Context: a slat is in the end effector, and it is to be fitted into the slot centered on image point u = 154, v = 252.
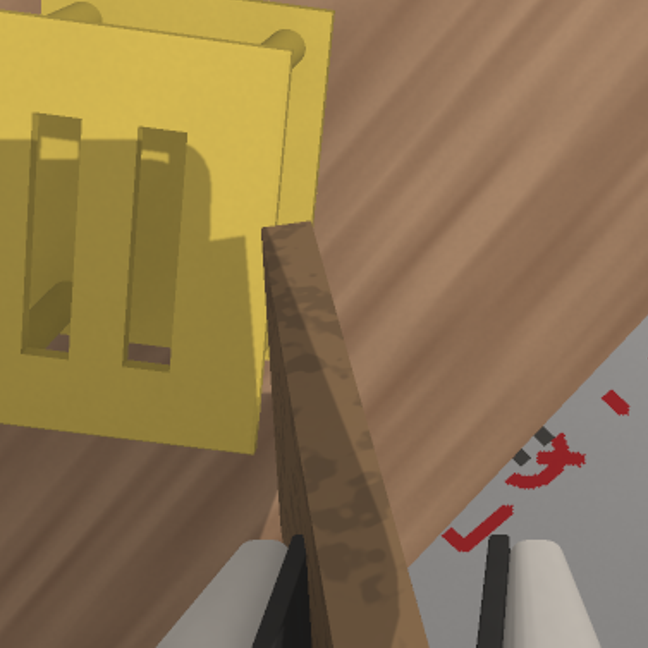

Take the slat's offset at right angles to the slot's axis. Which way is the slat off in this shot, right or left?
It's off to the right.

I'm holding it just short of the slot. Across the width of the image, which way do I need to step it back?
To the left.

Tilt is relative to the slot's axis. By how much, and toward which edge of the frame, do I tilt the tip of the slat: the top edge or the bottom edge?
3° toward the bottom edge

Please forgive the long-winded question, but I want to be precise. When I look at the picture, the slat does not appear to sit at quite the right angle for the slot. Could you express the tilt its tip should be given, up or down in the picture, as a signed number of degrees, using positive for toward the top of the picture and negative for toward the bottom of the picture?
-3°

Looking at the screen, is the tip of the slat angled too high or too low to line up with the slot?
Too high

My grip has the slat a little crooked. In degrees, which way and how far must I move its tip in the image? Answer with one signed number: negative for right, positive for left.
-20°

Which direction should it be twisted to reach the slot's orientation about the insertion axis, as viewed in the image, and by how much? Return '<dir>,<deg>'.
clockwise,8

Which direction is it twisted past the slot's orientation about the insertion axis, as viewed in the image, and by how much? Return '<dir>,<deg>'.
counterclockwise,8

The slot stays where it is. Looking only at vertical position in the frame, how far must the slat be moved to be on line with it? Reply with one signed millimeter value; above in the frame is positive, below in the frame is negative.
-3.1 mm

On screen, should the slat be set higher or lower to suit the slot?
lower

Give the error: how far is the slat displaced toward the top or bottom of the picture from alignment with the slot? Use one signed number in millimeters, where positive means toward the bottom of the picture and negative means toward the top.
-3.1 mm
